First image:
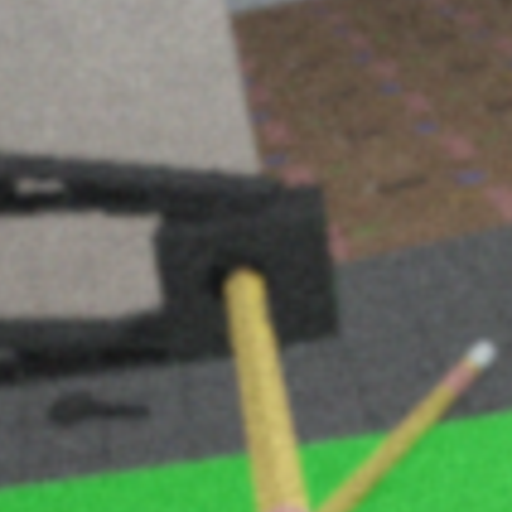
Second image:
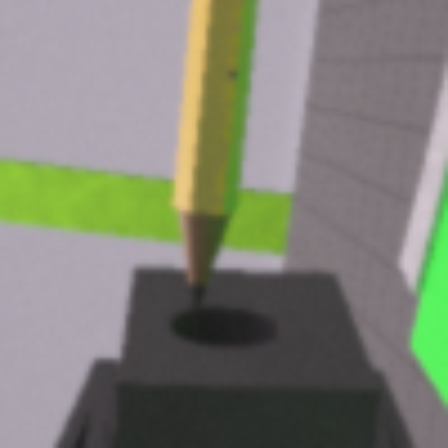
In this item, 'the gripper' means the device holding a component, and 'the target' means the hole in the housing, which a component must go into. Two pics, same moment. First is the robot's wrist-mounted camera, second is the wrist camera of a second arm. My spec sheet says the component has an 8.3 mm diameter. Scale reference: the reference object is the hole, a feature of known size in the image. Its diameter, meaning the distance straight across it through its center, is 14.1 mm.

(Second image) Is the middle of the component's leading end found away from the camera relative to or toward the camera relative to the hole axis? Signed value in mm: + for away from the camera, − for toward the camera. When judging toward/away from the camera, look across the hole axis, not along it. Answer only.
1.3

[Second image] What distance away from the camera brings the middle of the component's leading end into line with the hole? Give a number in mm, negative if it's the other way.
-1.3

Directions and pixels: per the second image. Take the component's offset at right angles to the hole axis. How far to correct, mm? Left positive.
-3.9 mm

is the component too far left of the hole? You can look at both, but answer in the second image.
yes

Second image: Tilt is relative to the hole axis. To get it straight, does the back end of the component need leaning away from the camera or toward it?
Toward the camera
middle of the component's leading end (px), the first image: (240, 268)
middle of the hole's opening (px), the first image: (237, 282)
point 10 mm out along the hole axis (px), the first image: (234, 297)
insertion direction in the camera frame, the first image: [0.00, -0.37, 0.93]
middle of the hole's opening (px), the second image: (225, 324)
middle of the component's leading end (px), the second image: (196, 307)
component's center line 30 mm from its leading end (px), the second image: (218, 74)
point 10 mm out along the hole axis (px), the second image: (229, 251)
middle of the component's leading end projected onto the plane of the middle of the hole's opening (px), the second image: (195, 319)
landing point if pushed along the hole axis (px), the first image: (241, 265)

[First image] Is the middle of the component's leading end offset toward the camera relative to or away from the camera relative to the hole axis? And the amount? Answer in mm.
toward, 4.1 mm
